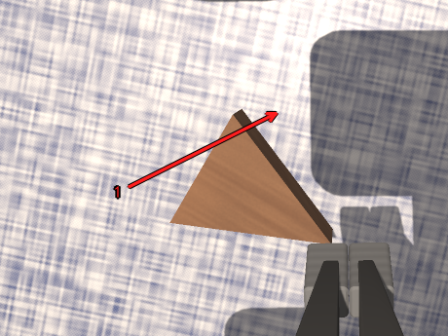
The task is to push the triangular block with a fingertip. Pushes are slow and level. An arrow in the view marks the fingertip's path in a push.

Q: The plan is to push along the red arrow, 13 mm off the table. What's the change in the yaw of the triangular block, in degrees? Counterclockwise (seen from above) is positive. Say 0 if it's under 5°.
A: -29
